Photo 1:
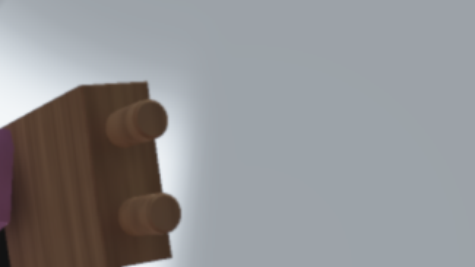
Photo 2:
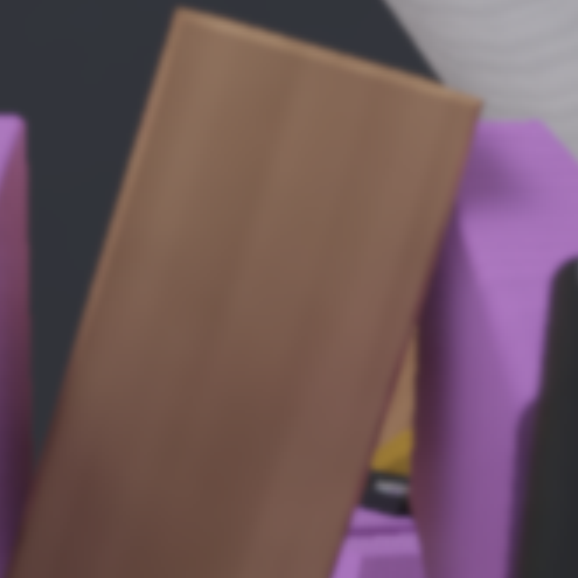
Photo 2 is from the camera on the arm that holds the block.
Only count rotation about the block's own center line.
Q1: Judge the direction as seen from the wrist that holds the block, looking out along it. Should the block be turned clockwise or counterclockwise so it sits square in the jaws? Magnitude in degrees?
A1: Counterclockwise, 16 deg
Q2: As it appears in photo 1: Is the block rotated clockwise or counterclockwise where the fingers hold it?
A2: Counterclockwise
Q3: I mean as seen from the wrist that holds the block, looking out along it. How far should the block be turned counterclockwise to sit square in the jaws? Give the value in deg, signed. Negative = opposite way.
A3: 16
